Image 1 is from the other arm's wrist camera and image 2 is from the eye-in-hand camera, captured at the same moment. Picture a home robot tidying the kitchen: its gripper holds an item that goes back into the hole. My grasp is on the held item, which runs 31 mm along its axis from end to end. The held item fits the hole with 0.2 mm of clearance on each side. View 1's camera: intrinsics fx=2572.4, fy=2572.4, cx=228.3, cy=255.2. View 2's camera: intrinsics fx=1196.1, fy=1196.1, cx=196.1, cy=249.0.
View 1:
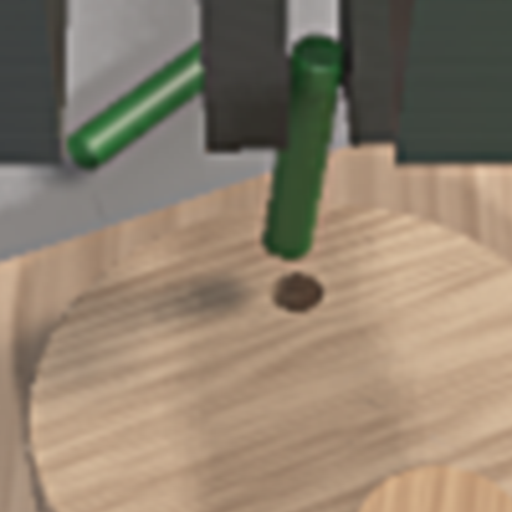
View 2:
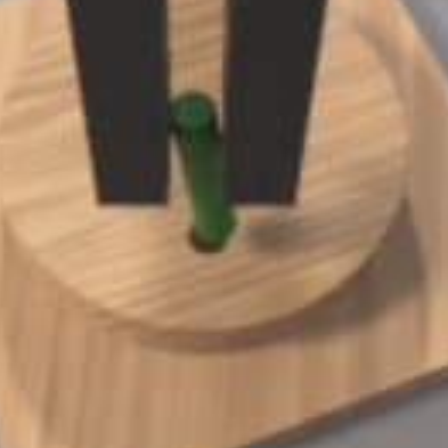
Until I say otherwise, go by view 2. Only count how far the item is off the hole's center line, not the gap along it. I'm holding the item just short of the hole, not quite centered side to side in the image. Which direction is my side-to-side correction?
Leftward.
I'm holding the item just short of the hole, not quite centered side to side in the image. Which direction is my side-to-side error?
Rightward.
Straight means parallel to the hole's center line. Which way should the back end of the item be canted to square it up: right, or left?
It should be canted right.
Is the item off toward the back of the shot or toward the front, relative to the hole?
Toward the front
